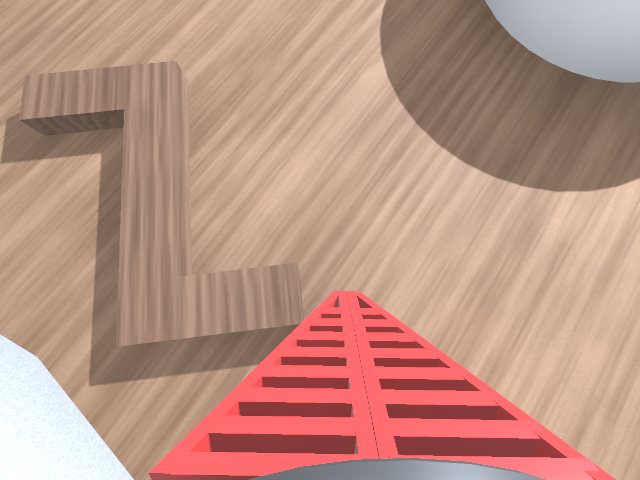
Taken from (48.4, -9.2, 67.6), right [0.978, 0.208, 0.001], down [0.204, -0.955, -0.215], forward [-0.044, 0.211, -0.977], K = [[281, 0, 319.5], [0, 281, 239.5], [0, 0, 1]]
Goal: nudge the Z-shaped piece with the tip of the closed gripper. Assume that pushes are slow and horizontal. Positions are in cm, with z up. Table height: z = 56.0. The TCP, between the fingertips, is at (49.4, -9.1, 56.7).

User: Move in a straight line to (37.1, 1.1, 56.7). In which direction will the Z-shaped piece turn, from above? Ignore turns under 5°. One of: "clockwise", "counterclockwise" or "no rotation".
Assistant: counterclockwise

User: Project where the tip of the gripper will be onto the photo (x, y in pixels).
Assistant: (131, 33)

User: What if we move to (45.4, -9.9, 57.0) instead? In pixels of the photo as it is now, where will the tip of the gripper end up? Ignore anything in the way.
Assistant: (236, 302)
